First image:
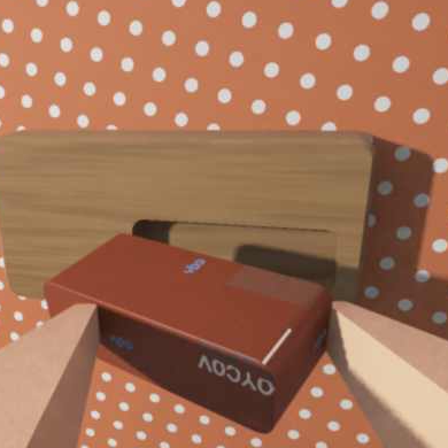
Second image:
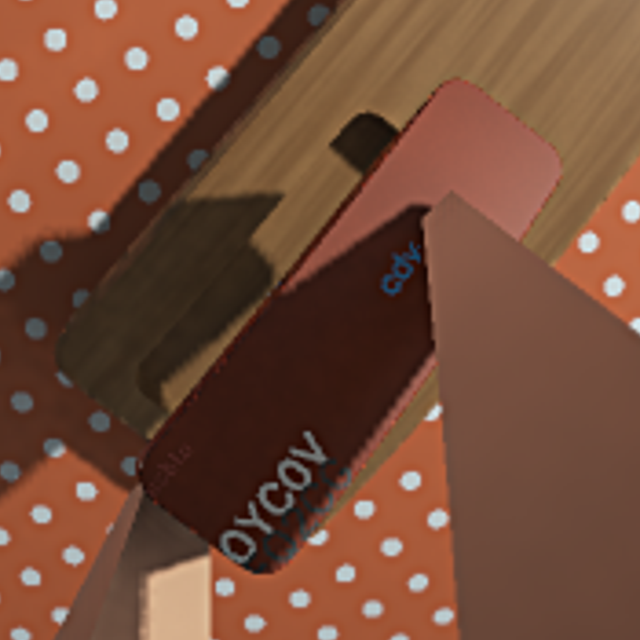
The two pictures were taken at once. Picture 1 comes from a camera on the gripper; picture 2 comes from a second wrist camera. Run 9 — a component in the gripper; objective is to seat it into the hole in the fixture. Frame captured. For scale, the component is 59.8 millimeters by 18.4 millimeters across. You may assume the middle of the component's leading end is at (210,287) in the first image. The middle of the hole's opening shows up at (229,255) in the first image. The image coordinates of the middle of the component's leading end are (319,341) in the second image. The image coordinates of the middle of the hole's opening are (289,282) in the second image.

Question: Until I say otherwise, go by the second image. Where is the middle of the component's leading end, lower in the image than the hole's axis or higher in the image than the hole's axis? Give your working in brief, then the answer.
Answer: Leading end at (319,341), hole at (289,282)
Gap along the axis ≈ 28.9 mm
Pushed straight in, it lands at (301,292)
Its miss has a component of 10.6 px toward the bottom of the picture
Scale that way ≈ 5.95 px/mm
Offset = 10.6 / 5.95 = 1.8 mm
Final answer: Lower
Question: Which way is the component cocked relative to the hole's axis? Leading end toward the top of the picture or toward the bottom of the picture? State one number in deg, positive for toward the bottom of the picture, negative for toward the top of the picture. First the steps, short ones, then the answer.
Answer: Leading end at (319,341)
20 mm back along its center line: (354,322)
If it were straight, that would be at (337,388)
The difference has a component of 61.5 px toward the top of the picture
At about 8.26 px/mm, that's 61.5 / 8.26 = 7.4 mm
Its rear end leans asin(7.4 / 20) = 22° that way, so its leading end points toward the bottom of the picture
Final answer: 22
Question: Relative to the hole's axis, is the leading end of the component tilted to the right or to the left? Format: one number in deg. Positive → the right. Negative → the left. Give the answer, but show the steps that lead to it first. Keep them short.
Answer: Leading end at (319,341)
20 mm back along its center line: (354,322)
If it were straight, that would be at (337,388)
The difference has a component of 18.5 px to the right
At about 8.73 px/mm, that's 18.5 / 8.73 = 2.1 mm
Its rear end leans asin(2.1 / 20) = 6° that way, so its leading end points to the left
Final answer: -6
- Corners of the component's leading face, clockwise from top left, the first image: (114,230), (334,287), (328,356), (123,286)
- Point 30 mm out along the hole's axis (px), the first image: (209,298)
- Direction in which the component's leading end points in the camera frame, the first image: [0.61, -0.46, 0.64]
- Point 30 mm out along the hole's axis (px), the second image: (305,330)
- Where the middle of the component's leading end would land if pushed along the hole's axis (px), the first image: (229,246)
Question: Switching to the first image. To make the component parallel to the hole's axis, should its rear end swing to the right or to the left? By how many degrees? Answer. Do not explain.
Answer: 16° right
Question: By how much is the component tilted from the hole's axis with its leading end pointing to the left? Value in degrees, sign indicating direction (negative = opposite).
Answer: -16
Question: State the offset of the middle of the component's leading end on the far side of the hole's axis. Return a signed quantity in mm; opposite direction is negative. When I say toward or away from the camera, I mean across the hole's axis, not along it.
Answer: -2.5
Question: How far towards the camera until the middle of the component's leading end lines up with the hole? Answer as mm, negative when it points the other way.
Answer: -2.5
